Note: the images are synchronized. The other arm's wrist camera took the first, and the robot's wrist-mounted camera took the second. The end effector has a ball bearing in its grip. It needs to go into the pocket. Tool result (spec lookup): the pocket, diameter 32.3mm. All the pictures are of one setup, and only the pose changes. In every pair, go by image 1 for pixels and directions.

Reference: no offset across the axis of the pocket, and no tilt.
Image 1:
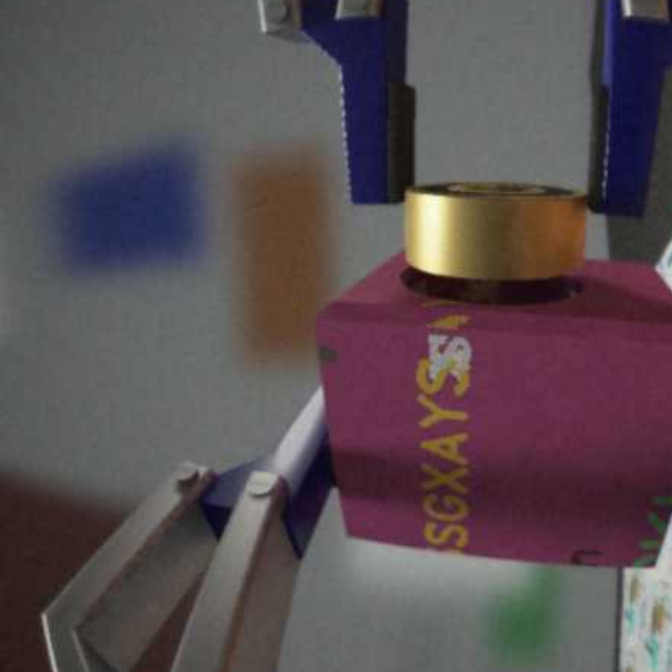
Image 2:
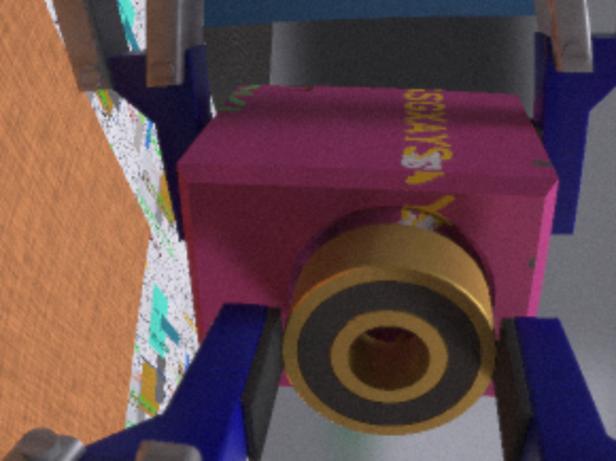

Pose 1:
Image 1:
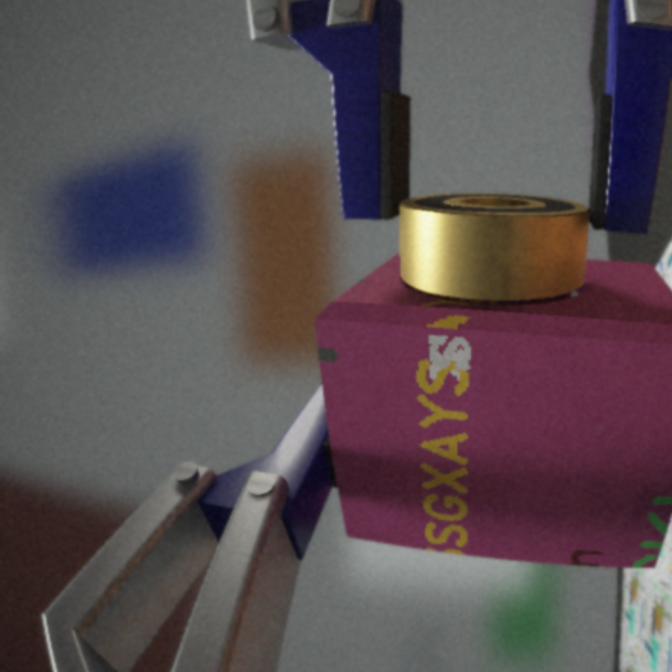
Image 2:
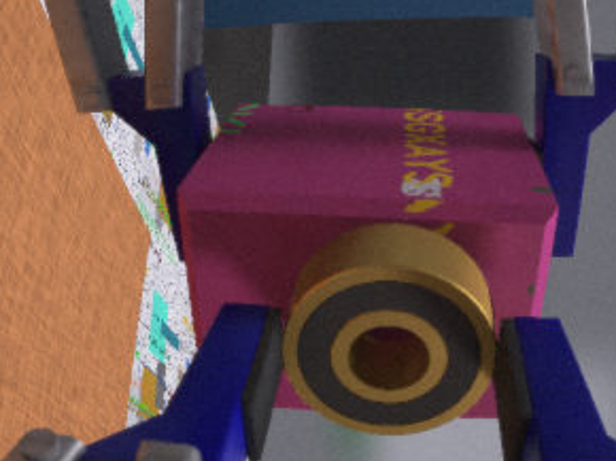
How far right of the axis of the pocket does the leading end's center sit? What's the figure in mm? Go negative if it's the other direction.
0
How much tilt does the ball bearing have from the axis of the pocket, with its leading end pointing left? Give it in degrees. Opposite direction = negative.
0.0
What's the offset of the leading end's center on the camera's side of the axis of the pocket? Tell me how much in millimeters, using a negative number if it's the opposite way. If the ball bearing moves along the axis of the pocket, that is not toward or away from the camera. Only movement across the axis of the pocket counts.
4
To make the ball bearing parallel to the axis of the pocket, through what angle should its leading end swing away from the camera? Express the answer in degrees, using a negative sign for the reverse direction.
0.0
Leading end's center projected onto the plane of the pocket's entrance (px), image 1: (492,281)

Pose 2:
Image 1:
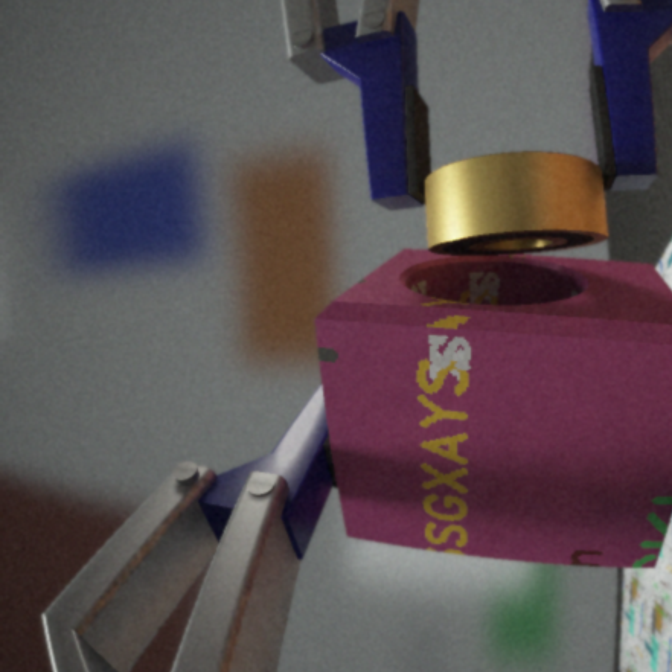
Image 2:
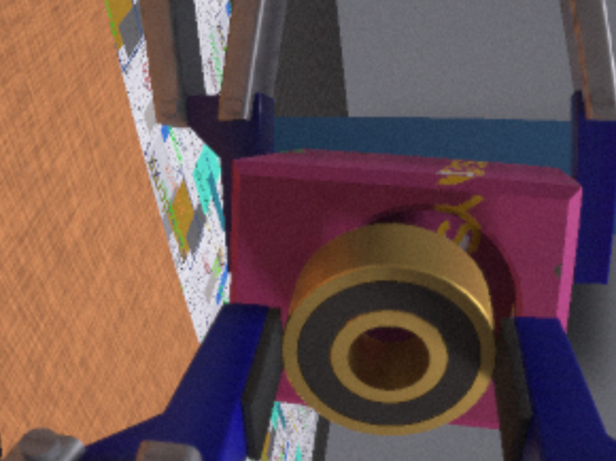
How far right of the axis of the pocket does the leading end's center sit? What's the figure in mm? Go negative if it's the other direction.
4
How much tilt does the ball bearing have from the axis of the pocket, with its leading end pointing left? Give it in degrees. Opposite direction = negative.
-6.2
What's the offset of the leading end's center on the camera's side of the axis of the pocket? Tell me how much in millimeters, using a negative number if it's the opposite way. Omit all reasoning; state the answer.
0
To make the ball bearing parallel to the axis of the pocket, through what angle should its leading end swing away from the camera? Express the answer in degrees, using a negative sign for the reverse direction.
18.8
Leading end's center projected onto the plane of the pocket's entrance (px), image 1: (516,277)
